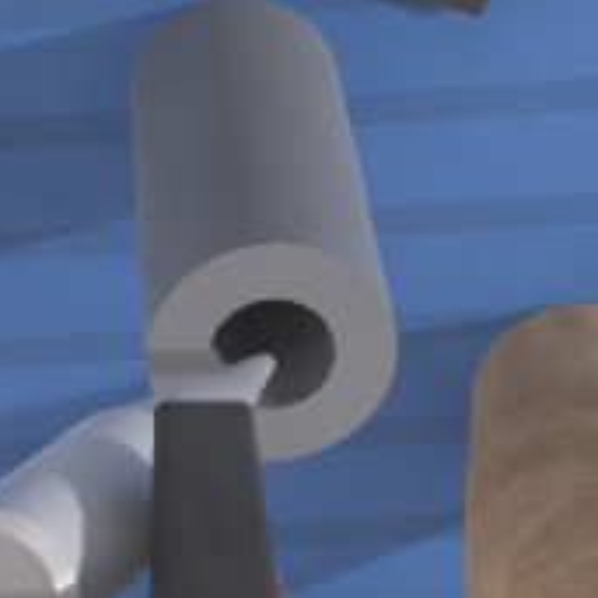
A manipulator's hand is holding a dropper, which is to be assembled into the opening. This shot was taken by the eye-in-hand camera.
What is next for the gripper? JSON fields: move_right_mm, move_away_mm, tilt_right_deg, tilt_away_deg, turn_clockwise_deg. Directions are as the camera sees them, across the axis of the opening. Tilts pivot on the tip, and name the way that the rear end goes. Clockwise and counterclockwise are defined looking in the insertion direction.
{"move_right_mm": 0.8, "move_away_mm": 0.1, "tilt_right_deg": 11, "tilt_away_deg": 23, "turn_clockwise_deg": 0}
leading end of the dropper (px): (263, 364)
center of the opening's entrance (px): (272, 354)
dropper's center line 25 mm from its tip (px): (207, 412)
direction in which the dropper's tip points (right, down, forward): [0.26, -0.20, 0.94]
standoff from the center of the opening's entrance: 2 mm
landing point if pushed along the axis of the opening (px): (262, 355)
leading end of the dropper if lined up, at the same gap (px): (273, 363)
